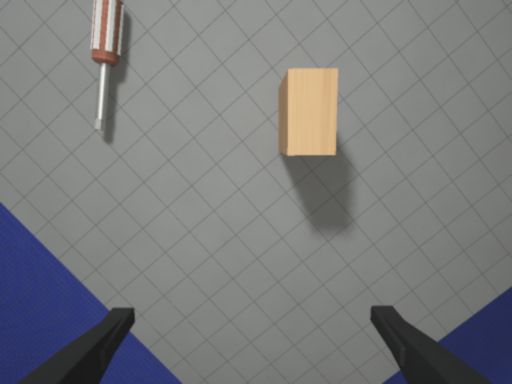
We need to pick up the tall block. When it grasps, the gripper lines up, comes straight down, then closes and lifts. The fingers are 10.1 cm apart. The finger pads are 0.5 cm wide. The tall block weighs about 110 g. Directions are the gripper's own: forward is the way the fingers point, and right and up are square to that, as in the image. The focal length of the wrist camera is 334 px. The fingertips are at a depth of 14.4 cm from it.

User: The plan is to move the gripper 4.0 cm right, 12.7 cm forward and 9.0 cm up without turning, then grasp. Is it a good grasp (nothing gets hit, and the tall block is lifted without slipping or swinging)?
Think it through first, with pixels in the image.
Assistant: Open fingertips: (239, 118) and (370, 118)
Their height above the table: 6.8 cm
Way in: clear.
The fingers overlap it by 2.0 cm from their tips.
Width at the pads: 3.4 cm
Once gripped, the pads press on it head-on.
Weight: about 110 g
Center of mass: (303, 116), 0.3 cm horizontally from the middle of where it's gripped
The pads can hold that.
Answer: Yes.

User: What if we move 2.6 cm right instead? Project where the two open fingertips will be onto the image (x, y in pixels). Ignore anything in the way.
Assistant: (196, 314) and (430, 312)

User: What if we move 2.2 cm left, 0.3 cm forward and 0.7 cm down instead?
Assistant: (87, 326) and (317, 324)
